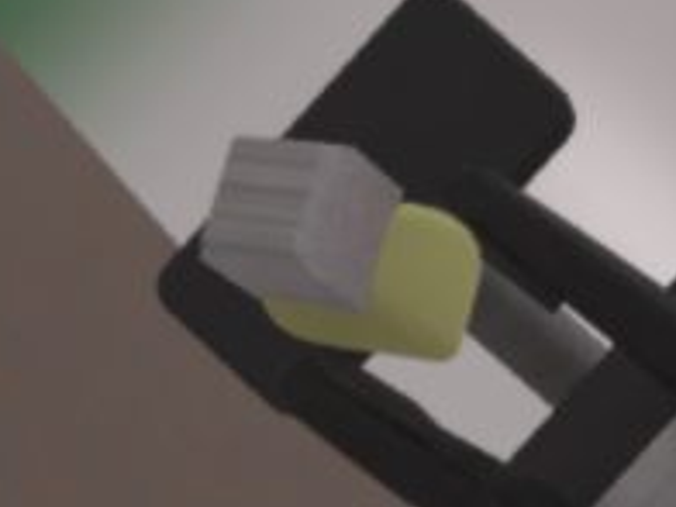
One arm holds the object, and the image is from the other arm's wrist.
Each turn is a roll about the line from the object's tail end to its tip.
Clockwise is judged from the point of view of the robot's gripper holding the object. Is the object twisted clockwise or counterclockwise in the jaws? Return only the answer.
Clockwise
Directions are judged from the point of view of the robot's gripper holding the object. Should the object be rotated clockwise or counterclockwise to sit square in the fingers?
Counterclockwise
